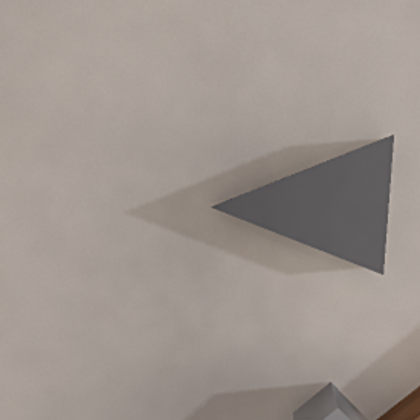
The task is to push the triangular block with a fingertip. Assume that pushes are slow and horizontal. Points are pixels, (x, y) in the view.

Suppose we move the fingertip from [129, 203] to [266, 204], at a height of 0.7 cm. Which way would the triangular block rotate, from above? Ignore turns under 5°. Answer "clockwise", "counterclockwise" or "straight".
straight
